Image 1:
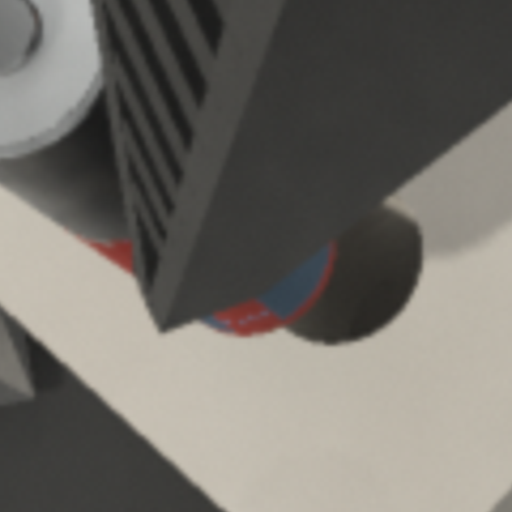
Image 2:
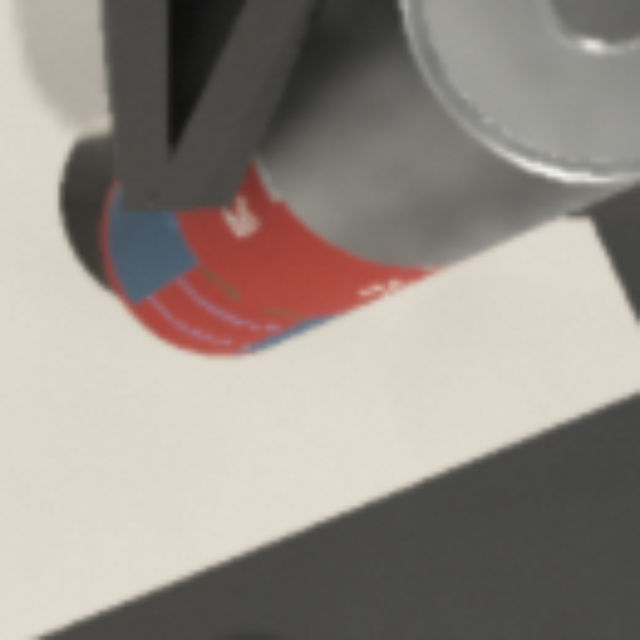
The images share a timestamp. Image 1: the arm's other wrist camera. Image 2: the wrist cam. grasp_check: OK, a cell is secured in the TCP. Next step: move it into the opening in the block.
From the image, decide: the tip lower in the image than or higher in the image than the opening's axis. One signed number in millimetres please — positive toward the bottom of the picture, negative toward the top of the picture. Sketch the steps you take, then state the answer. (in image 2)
Tip at (218, 240), opening at (173, 200)
Gap along the axis ≈ 14.6 mm
Pushed straight in, it lands at (170, 272)
Its miss has a component of 71.6 px toward the bottom of the picture
Scale that way ≈ 11.81 px/mm
Offset = 71.6 / 11.81 = 6.1 mm
So: 6.1
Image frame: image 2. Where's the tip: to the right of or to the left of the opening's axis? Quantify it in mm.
left, 0.4 mm
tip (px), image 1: (251, 251)
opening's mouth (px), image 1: (337, 259)
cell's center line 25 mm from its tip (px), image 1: (176, 185)
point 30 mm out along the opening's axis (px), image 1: (263, 185)
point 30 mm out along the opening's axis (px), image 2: (283, 115)
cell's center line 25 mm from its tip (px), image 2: (324, 170)
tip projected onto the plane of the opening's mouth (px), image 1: (288, 283)
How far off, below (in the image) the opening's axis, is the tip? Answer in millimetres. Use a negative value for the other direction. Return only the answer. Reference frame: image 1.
2.1
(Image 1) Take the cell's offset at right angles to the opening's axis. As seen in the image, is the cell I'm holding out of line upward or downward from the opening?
downward
